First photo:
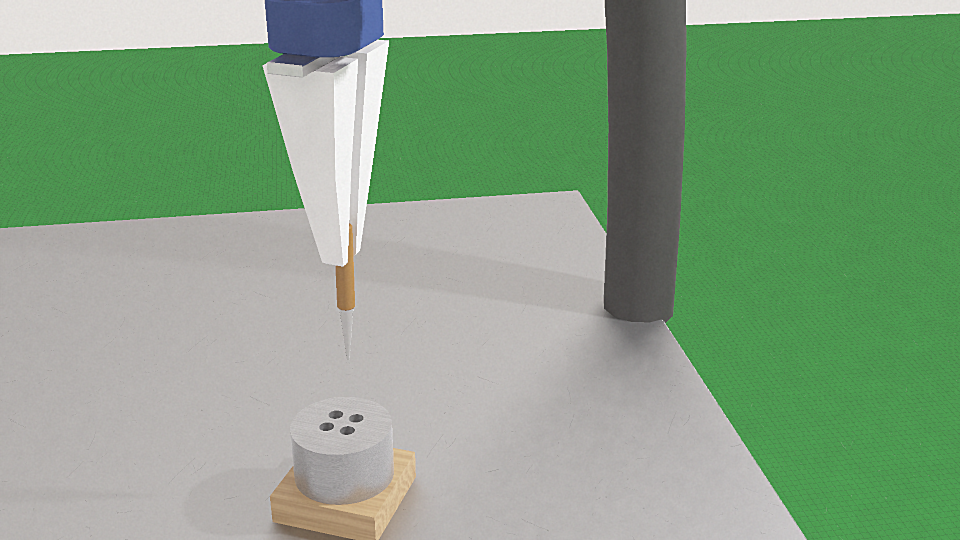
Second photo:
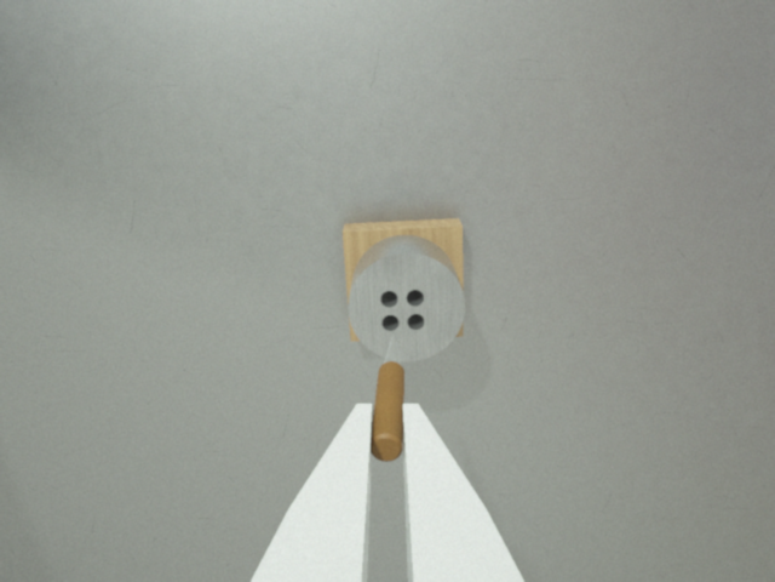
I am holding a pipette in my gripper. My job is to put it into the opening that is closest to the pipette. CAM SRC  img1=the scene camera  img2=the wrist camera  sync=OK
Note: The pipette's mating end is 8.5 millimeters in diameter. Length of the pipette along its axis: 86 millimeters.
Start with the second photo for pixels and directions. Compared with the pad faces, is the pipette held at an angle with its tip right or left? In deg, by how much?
right, 2°

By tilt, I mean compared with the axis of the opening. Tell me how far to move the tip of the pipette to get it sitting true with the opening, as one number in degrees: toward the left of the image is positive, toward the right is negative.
2°

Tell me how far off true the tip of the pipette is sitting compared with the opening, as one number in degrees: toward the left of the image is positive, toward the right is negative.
-2°

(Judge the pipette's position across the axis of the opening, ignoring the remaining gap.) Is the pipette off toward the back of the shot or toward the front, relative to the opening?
Toward the back

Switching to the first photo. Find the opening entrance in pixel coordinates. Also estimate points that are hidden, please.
[356, 418]

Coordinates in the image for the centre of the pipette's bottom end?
[348, 359]

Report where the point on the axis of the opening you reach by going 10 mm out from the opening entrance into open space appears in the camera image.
[355, 404]

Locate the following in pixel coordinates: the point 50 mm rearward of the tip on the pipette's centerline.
[345, 283]

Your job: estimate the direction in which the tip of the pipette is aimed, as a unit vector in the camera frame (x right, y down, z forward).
[-0.02, 0.91, 0.41]

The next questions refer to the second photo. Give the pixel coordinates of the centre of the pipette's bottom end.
[394, 336]

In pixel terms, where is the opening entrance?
[389, 299]

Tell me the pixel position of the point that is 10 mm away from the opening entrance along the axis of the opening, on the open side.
[389, 306]

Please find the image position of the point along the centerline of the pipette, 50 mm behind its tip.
[390, 391]

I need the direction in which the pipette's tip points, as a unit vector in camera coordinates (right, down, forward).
[0.04, -0.34, 0.94]

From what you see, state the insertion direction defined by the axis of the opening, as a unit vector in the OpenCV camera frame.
[0.00, -0.34, 0.94]

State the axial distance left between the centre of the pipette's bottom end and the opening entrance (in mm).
42.9 mm

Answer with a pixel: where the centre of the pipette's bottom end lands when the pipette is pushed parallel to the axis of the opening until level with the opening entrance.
[393, 302]

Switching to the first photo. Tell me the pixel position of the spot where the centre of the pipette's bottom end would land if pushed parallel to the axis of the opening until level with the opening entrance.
[352, 419]

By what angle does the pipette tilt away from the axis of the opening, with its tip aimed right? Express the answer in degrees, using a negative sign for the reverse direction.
-1
